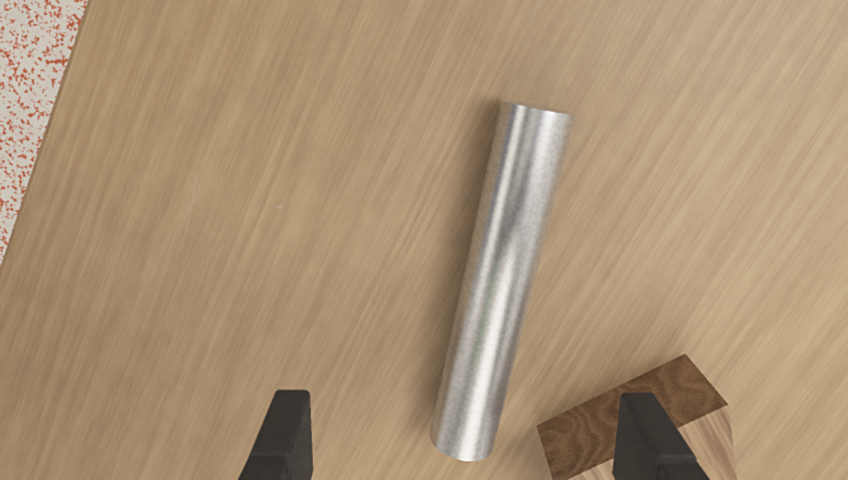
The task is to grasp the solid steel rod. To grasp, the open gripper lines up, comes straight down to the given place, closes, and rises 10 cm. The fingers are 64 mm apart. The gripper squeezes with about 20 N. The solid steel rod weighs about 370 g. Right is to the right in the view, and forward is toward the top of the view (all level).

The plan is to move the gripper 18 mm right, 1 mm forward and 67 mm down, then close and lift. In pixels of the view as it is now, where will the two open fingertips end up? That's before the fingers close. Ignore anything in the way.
[404, 304] and [613, 306]

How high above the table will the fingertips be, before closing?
25 mm

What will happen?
The fingers miss it, and close on air.

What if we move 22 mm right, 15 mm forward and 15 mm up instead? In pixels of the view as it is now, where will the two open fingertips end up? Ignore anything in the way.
[416, 406] and [767, 408]

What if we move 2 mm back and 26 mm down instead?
[328, 378] and [585, 380]
